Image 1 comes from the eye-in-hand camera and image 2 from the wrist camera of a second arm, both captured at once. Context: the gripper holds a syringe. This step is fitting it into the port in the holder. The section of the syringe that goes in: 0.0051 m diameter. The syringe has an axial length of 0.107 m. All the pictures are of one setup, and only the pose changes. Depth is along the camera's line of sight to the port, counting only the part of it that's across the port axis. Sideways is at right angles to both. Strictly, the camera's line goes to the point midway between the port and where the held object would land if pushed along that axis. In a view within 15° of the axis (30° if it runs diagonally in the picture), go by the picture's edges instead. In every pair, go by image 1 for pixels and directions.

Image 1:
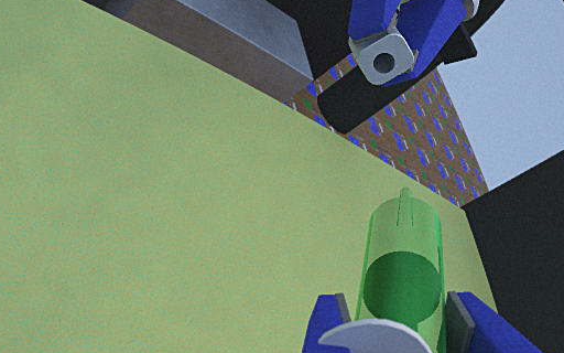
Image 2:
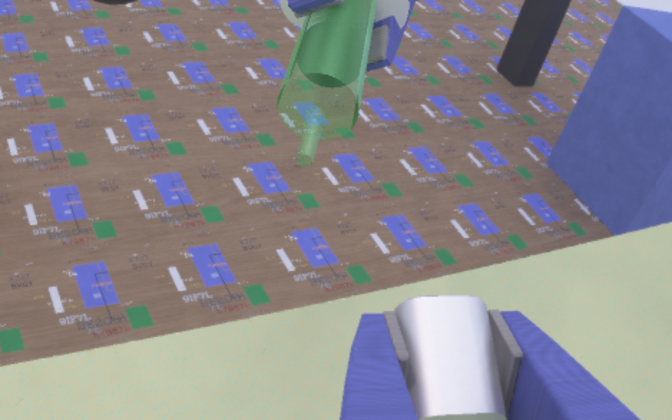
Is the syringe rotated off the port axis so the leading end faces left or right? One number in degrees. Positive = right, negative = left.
10
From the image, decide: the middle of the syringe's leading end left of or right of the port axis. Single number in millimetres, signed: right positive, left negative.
-13
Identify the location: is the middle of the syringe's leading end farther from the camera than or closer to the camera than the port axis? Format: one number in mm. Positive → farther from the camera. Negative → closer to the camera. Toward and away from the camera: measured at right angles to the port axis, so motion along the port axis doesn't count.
22
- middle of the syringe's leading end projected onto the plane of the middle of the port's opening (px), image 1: [376, 118]

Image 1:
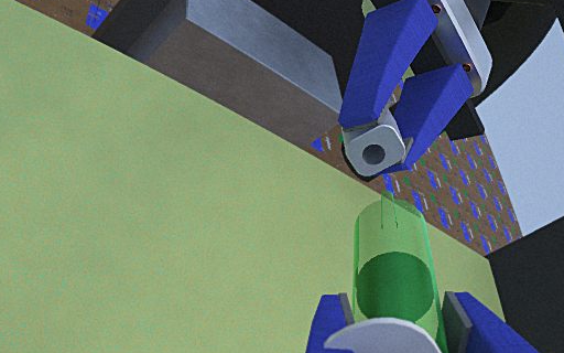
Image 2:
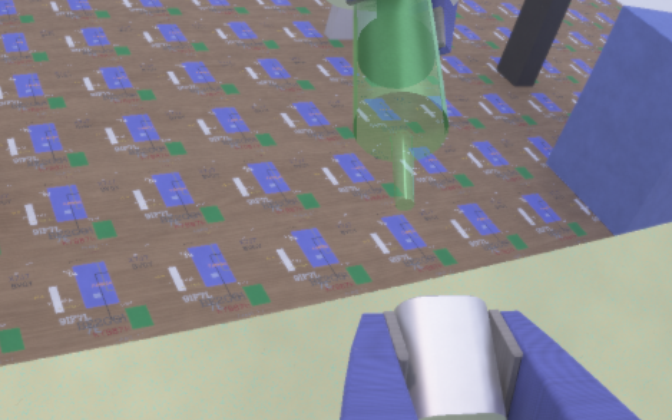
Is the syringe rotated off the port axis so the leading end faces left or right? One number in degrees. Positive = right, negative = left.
4
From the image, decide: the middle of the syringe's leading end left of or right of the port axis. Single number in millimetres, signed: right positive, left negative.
1
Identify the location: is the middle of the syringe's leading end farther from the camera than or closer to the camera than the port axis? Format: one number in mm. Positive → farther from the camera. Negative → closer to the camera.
1
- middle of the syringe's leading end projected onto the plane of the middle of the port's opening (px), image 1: [377, 156]

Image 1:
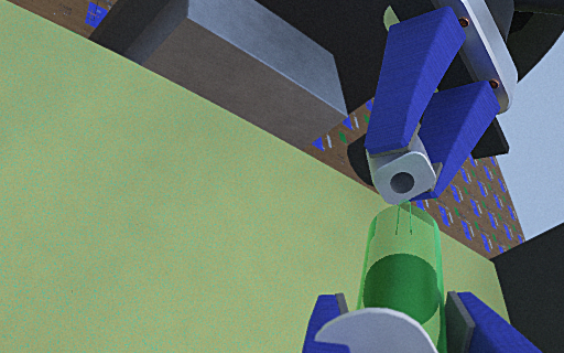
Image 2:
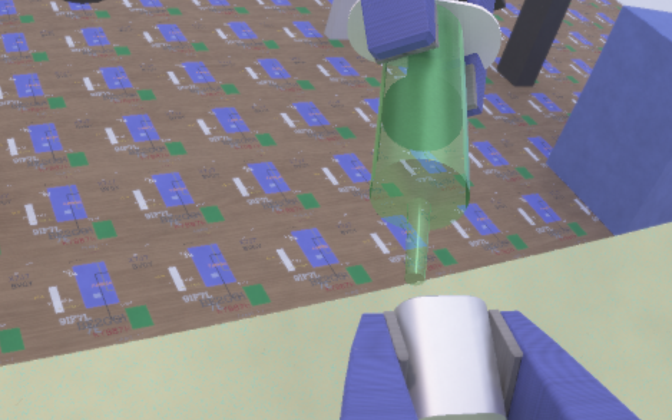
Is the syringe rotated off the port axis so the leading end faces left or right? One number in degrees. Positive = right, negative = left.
7
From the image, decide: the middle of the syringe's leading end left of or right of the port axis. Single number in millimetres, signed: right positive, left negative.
-1
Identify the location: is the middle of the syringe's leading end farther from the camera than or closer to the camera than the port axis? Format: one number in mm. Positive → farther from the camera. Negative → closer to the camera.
1
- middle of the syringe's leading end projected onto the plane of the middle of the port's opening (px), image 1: [399, 186]

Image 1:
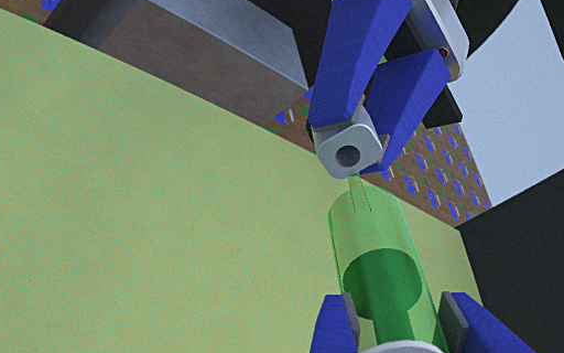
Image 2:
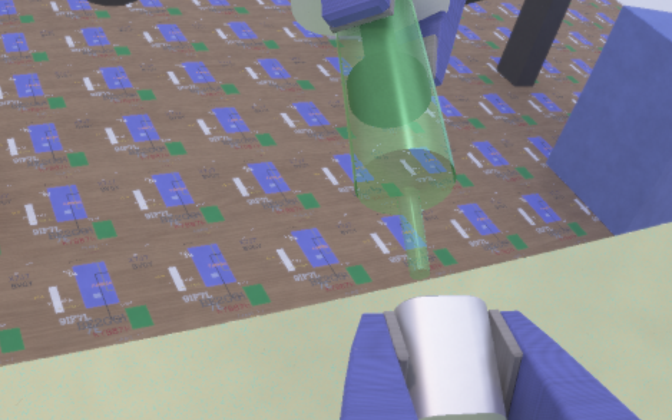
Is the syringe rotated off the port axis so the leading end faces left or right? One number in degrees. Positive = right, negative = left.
0
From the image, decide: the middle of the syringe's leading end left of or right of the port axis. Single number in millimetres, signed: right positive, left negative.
0
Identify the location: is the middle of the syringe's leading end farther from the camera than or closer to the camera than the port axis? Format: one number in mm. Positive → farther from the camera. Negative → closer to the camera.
0
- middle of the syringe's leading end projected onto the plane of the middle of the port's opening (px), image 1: [347, 156]
